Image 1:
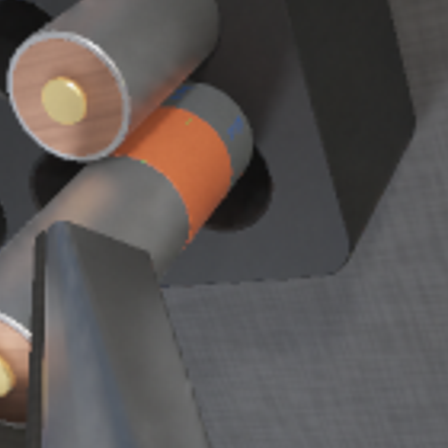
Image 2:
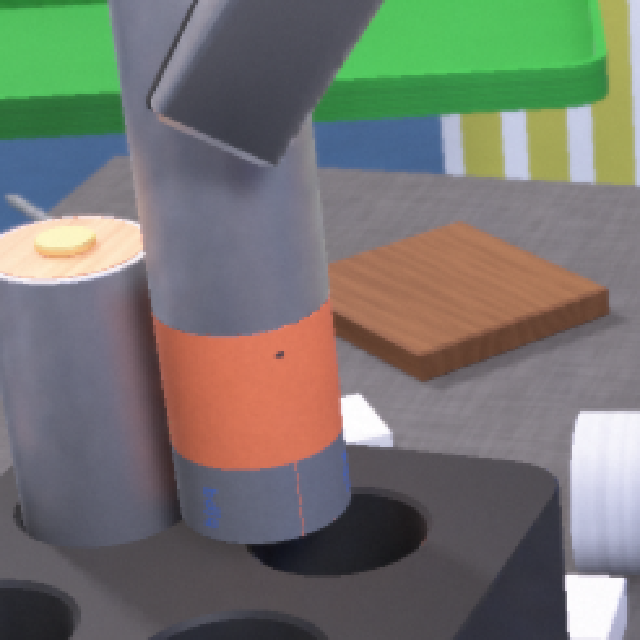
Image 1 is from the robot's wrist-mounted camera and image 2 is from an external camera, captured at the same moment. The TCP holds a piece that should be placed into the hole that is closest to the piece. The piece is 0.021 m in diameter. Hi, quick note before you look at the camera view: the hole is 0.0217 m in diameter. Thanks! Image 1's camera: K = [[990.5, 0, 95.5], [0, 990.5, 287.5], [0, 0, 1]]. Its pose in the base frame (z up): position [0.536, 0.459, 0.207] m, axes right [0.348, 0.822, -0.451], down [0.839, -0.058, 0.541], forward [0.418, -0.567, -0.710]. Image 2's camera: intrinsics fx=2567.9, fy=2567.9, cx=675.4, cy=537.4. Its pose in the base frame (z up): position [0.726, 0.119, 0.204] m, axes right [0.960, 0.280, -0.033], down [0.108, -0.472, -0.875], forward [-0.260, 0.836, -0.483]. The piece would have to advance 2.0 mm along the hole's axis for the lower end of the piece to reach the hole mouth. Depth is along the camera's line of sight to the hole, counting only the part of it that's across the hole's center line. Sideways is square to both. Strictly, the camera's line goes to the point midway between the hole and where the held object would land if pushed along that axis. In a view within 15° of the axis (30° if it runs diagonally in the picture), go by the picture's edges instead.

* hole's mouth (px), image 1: x=214, y=179
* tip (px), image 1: x=199, y=134
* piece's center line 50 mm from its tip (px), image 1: x=65, y=286
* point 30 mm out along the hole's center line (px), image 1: x=148, y=262
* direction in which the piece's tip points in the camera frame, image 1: [0.47, -0.55, 0.69]
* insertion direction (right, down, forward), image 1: [0.45, -0.54, 0.71]
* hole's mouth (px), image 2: x=338, y=529
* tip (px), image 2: x=266, y=503
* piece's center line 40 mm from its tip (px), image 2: x=229, y=204
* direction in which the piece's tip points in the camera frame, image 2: [0.03, 0.86, 0.51]
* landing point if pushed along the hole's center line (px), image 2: x=268, y=517
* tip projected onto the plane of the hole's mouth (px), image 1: x=203, y=130
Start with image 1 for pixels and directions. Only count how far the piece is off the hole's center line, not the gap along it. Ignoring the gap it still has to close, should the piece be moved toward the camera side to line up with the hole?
No
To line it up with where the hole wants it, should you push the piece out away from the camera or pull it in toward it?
Push out
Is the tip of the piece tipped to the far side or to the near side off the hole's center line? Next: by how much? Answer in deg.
near side, 2 degrees
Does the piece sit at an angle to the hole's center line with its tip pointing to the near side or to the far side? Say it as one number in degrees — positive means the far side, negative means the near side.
-2
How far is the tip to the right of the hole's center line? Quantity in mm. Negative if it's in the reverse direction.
-7
